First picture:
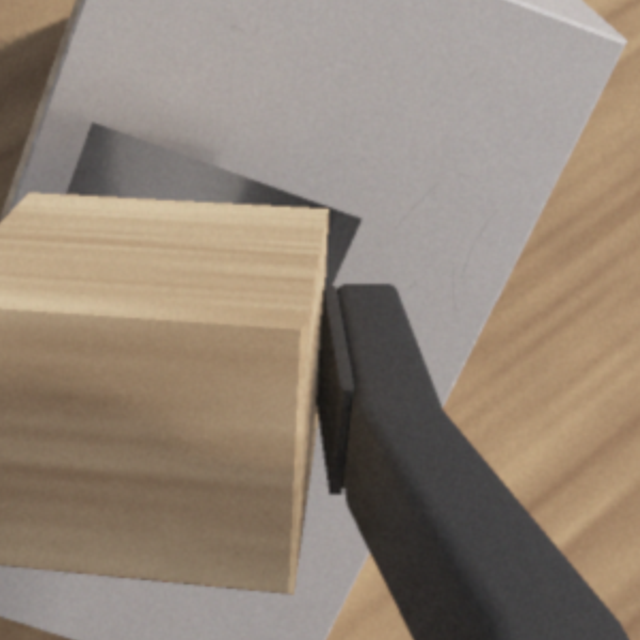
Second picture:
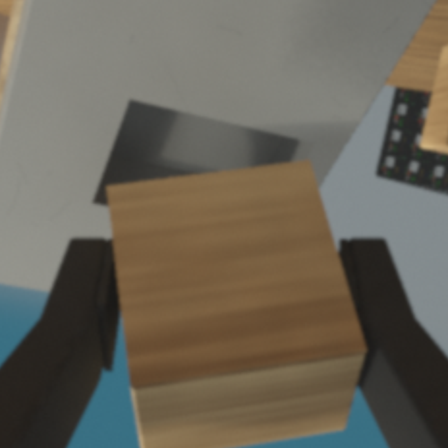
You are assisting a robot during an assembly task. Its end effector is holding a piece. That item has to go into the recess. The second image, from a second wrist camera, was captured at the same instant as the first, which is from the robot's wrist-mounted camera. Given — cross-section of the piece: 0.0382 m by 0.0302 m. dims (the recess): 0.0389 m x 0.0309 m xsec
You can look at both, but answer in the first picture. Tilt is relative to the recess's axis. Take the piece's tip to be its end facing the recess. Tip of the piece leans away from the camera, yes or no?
Yes
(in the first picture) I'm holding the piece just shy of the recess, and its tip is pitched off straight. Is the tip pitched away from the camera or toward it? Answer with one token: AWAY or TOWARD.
AWAY
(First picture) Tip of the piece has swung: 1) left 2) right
2
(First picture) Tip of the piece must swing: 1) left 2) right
1
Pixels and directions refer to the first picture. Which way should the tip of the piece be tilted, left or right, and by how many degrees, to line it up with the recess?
Left, 7.5 degrees
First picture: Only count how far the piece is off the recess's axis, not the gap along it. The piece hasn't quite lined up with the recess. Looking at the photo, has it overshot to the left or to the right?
It has overshot to the left.
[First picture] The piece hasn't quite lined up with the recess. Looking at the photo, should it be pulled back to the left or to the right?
It should be pulled back to the right.
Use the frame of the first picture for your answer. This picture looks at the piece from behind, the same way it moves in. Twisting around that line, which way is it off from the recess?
Counterclockwise.
